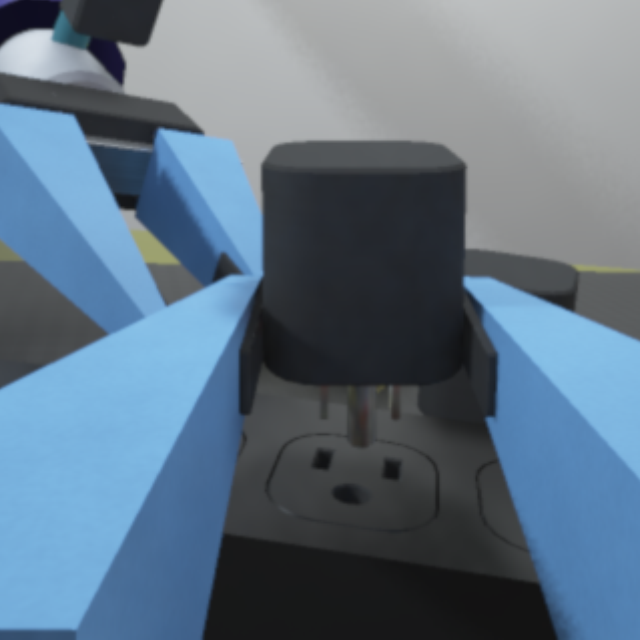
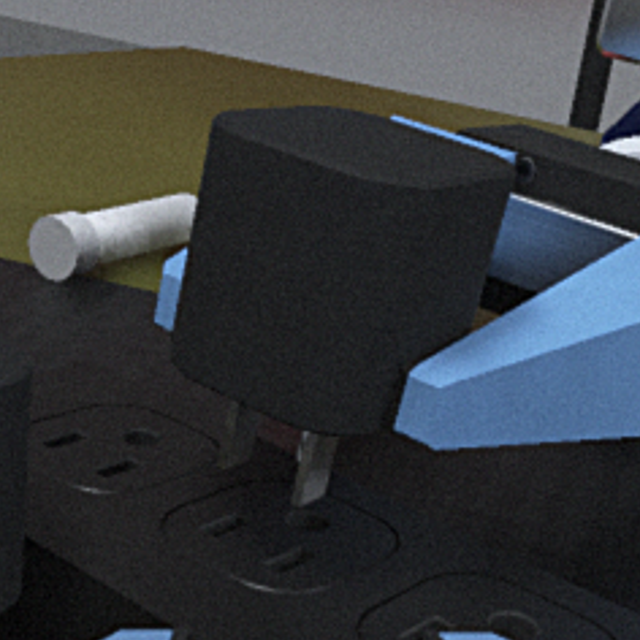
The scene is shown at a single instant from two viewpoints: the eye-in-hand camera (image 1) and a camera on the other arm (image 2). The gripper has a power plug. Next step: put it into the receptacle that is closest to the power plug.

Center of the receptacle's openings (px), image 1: (355, 477)
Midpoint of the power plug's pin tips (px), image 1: (360, 426)
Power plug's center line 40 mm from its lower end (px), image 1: (361, 200)
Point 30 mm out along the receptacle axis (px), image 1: (369, 310)
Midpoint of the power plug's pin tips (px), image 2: (289, 472)
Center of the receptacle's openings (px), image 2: (281, 531)
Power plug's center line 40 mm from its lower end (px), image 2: (354, 201)
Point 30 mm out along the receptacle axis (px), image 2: (308, 336)
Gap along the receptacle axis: 9 mm
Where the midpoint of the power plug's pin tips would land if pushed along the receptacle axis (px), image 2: (281, 531)
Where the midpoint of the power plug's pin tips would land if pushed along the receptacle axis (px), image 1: (355, 477)

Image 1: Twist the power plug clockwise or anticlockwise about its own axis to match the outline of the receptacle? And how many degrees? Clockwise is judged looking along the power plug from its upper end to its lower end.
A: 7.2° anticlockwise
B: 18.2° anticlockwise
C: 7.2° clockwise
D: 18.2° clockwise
C

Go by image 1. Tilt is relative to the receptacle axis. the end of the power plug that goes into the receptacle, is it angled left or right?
right

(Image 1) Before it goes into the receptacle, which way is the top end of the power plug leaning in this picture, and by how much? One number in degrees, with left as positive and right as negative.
4.5°

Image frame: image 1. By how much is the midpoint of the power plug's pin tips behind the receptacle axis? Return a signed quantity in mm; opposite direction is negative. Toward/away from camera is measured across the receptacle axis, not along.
0

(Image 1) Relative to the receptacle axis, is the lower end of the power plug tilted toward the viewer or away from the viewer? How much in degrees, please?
Away, 2.7°

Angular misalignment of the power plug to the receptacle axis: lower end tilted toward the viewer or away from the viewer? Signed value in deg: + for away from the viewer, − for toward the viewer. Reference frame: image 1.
2.7
